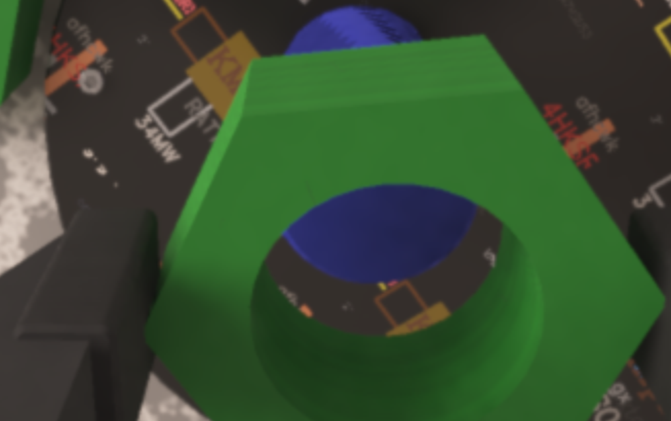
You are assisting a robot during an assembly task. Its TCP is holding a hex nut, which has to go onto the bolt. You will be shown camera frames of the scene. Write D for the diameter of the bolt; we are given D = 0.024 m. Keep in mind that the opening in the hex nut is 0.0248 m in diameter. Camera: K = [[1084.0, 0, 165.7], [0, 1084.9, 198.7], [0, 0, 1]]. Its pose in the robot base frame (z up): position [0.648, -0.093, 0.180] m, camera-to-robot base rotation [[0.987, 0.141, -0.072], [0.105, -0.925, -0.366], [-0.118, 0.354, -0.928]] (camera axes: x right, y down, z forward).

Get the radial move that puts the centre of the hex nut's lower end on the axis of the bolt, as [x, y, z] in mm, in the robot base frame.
[0.3, 0.1, 0.0]
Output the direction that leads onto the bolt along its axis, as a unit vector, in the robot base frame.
[0.00, 0.00, -1.00]
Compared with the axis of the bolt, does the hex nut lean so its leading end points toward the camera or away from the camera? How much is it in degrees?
0 degrees
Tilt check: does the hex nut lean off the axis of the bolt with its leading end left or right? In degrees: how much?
0 degrees
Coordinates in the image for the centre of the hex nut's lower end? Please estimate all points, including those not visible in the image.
(378, 229)
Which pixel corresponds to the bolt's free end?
(375, 193)
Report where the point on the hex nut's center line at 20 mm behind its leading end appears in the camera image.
(393, 317)
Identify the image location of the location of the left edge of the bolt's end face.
(279, 209)
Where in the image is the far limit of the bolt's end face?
(390, 279)
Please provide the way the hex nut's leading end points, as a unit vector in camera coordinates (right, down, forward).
[0.12, -0.35, 0.93]
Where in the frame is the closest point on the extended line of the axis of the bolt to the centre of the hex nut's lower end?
(381, 228)
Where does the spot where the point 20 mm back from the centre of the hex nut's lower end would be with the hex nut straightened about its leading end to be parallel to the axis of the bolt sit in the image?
(393, 317)
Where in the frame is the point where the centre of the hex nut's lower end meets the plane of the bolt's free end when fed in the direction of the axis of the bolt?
(372, 193)
